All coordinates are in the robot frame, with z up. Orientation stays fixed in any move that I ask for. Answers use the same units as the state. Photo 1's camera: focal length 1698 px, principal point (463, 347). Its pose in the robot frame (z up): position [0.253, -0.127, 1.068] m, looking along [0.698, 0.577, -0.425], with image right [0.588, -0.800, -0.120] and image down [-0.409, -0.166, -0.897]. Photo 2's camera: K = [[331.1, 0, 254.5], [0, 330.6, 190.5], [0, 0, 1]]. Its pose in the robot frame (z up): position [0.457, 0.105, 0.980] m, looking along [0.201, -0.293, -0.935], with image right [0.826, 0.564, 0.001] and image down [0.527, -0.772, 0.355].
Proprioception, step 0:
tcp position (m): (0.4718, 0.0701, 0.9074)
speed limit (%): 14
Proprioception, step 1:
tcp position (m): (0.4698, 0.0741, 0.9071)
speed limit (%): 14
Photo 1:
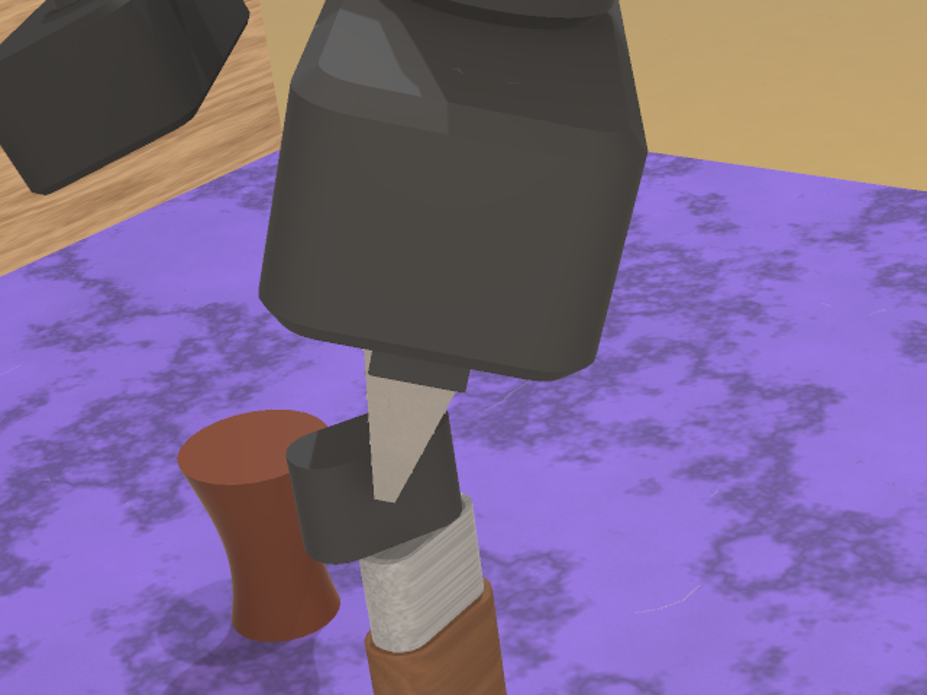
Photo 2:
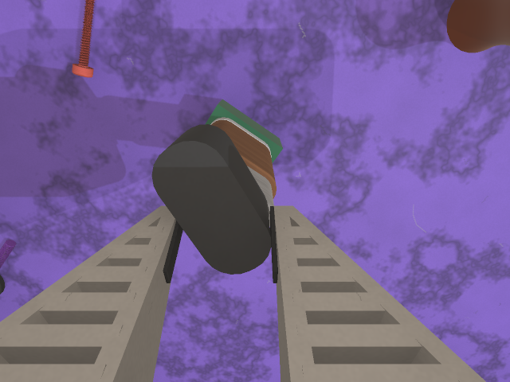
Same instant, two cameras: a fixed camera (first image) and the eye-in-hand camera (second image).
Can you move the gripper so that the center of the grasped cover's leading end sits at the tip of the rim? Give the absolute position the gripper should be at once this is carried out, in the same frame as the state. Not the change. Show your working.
Now at (0.4698, 0.0741, 0.9071)
Move by (0.0046, -0.0043, -0.0011)
x: 0.4698 + 0.0046 = 0.4744
y: 0.0741 - 0.0043 = 0.0698
z: 0.9071 - 0.0011 = 0.9060
=> (0.4744, 0.0698, 0.9060)
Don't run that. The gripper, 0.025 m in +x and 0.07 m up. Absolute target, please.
(0.4948, 0.0741, 0.9771)
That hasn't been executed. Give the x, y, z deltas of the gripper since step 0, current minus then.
(-0.0020, 0.0040, -0.0003)
